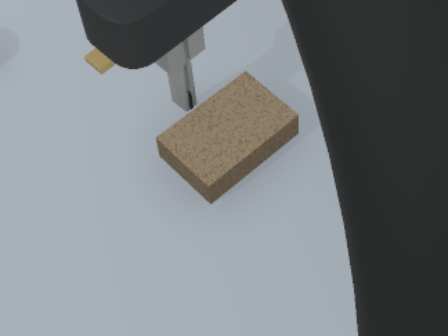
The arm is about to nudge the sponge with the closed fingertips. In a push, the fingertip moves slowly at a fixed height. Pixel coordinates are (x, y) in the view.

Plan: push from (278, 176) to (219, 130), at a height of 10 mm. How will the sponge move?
It slides along with almost no turn.
